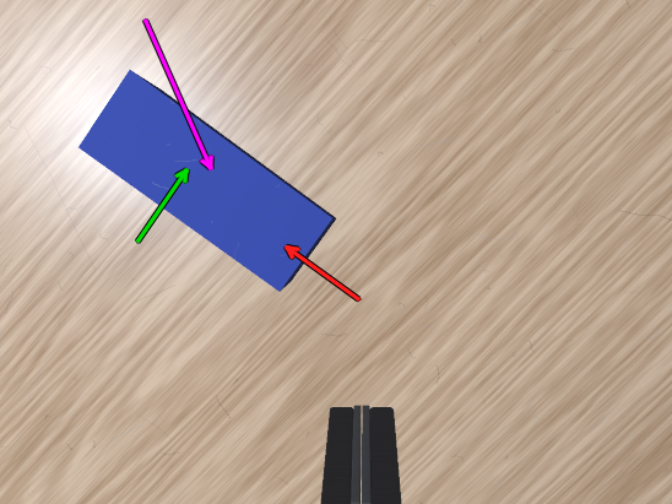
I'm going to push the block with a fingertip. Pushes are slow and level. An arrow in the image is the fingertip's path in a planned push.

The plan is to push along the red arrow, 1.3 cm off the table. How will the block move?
It slides along with almost no turn.
